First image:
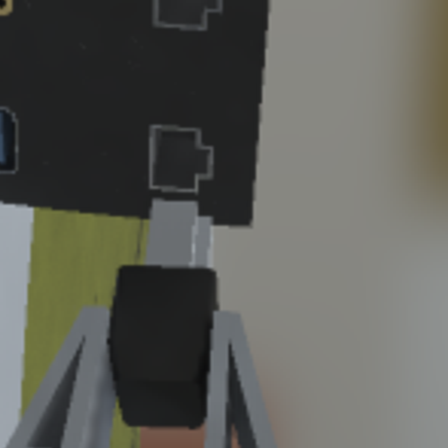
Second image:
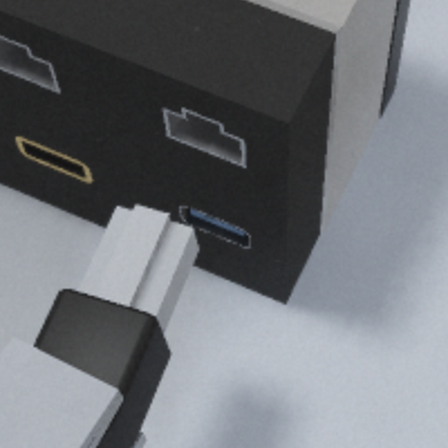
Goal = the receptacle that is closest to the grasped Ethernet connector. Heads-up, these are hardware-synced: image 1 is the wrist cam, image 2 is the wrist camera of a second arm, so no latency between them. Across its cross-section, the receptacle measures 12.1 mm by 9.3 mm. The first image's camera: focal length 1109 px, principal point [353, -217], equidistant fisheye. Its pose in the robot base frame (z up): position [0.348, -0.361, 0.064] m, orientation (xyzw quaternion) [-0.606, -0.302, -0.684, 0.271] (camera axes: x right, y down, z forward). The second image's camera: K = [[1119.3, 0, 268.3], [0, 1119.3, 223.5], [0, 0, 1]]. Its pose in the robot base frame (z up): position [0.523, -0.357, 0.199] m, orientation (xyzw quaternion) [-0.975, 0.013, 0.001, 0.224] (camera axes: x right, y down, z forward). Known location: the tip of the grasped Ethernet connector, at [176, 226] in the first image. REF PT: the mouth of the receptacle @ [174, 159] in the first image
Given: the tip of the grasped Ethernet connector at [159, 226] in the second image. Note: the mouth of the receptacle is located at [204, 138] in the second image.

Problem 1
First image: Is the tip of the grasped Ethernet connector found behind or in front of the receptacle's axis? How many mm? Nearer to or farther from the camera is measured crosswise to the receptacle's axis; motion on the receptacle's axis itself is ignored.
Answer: behind, 0.8 mm
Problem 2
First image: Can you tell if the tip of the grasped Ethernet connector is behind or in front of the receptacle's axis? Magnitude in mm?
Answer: behind, 0.8 mm
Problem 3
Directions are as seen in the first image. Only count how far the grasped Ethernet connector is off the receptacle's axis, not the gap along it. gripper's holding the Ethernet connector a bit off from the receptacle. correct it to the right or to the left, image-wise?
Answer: to the left
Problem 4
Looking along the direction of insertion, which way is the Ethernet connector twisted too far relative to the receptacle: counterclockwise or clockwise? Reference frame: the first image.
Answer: counterclockwise
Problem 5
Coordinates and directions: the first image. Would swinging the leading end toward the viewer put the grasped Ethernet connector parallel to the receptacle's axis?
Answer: no
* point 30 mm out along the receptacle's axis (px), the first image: [157, 277]
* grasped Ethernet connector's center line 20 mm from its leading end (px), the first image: [167, 322]
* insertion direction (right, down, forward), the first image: [-0.06, -0.28, 0.96]
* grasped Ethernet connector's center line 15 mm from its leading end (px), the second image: [118, 319]
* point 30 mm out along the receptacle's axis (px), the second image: [109, 308]
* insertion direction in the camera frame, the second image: [0.42, -0.82, 0.39]
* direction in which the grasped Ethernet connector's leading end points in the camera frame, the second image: [0.33, -0.85, 0.42]
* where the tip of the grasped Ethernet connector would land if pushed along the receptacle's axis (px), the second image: [210, 134]
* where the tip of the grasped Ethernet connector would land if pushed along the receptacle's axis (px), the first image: [184, 164]
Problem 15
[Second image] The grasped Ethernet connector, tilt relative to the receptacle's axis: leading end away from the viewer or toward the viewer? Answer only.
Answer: away
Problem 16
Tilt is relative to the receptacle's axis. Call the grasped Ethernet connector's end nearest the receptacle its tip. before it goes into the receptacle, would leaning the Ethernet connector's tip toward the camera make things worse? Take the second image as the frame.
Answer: no
